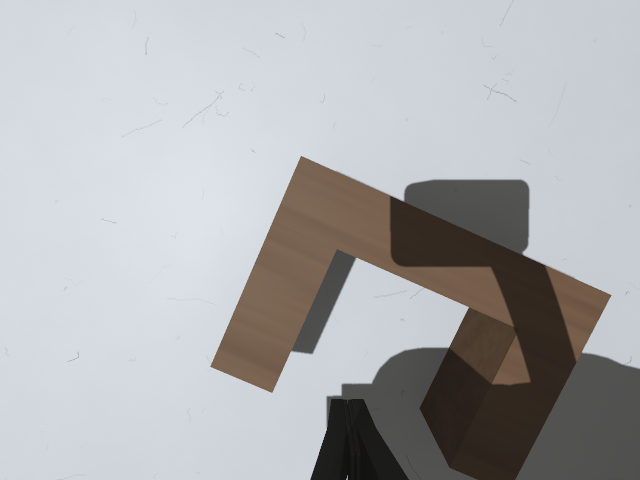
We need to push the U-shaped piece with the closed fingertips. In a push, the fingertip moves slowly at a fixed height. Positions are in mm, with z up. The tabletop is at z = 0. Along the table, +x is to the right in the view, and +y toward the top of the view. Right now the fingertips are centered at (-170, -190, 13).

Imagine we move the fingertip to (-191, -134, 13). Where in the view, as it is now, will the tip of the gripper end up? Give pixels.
(293, 279)

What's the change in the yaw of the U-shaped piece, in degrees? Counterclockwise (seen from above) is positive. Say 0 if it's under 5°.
-21

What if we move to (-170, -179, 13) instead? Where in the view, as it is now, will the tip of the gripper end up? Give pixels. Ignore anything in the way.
(347, 393)
